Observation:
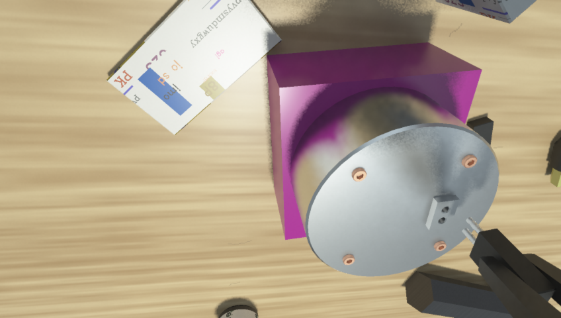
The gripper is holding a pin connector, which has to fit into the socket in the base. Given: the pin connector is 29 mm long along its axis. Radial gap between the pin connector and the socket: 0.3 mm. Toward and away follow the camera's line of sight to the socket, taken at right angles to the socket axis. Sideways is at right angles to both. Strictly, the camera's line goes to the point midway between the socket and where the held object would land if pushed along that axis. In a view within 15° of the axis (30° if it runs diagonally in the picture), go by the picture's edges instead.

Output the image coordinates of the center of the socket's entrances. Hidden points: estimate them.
(444, 215)
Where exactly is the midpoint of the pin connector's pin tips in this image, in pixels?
(466, 224)
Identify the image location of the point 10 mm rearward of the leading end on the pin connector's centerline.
(487, 248)
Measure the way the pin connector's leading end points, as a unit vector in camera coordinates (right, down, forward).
[-0.19, -0.55, 0.81]
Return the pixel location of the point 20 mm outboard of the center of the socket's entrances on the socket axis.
(481, 261)
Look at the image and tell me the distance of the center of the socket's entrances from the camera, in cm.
13.0 cm
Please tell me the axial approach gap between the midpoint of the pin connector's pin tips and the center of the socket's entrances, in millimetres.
6.2
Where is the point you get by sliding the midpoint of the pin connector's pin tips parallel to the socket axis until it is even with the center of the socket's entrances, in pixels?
(456, 212)
